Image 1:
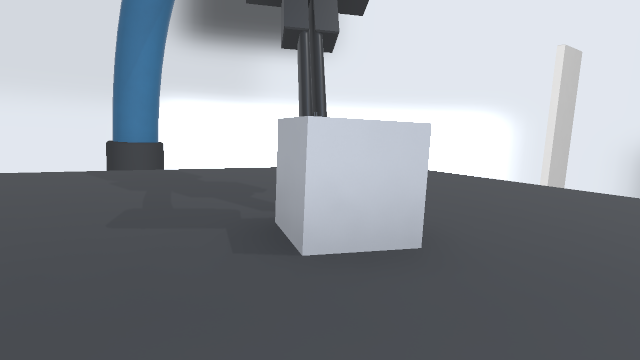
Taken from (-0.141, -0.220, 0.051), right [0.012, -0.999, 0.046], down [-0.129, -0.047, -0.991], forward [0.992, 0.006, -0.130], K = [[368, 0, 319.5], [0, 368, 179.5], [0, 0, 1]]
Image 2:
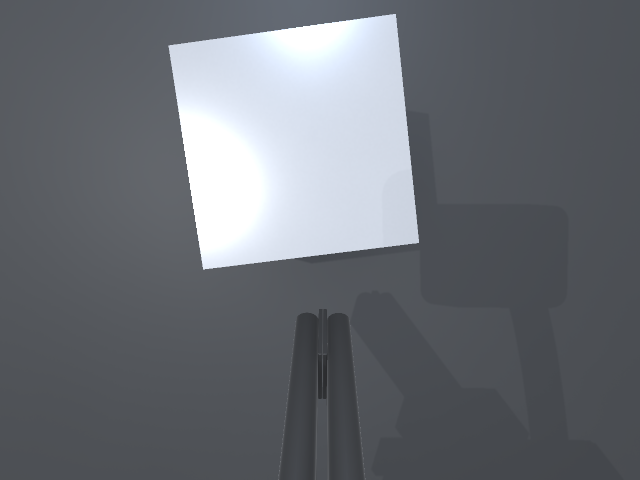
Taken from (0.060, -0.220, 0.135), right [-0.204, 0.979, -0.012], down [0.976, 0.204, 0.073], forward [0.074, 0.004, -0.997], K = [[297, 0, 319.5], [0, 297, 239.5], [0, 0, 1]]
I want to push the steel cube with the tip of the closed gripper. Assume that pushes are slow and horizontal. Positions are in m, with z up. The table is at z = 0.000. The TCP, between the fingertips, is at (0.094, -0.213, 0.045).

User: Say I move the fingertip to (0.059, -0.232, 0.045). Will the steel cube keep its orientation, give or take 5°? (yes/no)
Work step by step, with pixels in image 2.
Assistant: The push goes from (322, 331) to (284, 206).
In image 2, it goes mostly up.
The center of mass is at (303, 165). Projected to the push's height, it's at (299, 156).
The push's line passes left of the center of mass.
Pushing up, left of the center of mass, turns it clockwise.
Answer: no

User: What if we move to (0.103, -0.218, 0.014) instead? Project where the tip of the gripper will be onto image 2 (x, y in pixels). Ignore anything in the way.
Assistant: (306, 319)

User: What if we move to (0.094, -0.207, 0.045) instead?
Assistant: (342, 335)

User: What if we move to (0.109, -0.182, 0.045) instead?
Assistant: (410, 394)

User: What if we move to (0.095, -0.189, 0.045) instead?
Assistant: (397, 350)
